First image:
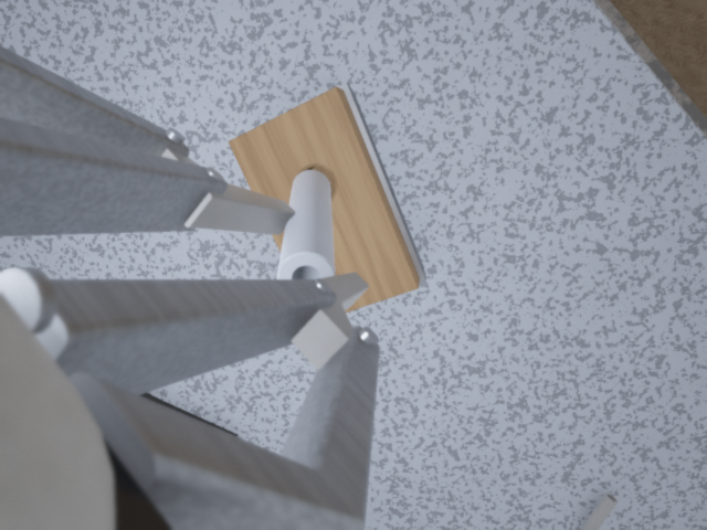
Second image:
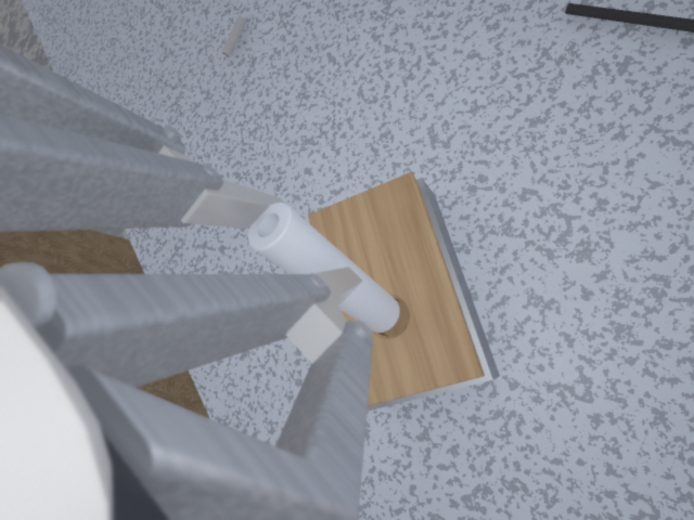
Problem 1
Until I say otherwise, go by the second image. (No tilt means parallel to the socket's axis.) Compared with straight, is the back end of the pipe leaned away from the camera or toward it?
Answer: Away from the camera
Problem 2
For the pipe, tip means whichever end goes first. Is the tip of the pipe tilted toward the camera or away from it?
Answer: toward
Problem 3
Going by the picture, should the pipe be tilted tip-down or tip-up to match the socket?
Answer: tip-up
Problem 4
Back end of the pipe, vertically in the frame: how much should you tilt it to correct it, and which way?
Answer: 11°, down
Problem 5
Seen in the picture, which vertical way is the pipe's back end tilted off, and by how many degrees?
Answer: Up, 11°
